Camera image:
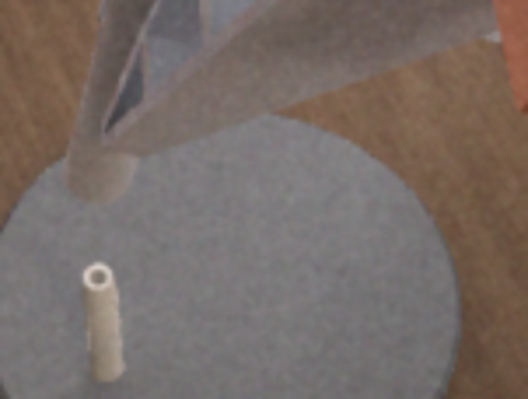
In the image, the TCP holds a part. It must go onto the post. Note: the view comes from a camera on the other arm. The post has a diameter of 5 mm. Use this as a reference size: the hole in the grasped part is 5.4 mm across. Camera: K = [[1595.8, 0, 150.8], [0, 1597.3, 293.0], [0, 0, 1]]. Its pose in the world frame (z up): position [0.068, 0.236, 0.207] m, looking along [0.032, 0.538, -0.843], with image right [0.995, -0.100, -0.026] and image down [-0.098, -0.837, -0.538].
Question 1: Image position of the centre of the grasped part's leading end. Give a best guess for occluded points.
(96, 174)
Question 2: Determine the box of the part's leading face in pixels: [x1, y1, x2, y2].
[63, 144, 130, 205]
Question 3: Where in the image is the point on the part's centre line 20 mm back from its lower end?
(121, 95)
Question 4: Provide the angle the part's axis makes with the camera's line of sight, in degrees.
27
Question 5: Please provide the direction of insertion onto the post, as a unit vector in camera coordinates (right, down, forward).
[0.03, 0.54, 0.84]
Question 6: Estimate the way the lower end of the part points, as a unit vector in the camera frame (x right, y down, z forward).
[-0.17, 0.37, 0.92]
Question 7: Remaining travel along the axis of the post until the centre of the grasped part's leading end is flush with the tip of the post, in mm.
21 mm
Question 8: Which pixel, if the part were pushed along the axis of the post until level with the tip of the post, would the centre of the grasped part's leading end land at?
(105, 270)
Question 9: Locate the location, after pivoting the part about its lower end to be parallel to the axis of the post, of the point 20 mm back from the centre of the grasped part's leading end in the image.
(86, 66)
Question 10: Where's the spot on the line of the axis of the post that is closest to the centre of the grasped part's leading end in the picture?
(88, 181)
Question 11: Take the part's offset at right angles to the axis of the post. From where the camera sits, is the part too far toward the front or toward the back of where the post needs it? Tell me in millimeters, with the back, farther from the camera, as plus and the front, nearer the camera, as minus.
+1 mm
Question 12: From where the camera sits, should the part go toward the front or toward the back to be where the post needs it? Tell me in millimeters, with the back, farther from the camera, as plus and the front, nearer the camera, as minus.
-1 mm
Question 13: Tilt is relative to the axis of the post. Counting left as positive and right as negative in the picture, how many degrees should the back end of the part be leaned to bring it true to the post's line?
10°
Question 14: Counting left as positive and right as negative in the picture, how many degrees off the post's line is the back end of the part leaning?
-10°
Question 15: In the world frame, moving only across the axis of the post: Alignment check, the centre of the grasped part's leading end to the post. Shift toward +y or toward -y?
-y
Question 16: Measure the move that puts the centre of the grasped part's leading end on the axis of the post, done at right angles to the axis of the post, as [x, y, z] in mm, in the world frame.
[-1.1, -0.9, 0.0]
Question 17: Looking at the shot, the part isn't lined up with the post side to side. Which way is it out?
Right
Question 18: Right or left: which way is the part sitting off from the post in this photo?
right
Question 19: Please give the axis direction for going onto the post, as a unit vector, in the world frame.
[0.00, 0.00, -1.00]
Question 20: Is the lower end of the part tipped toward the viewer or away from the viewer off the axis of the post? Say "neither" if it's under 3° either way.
away
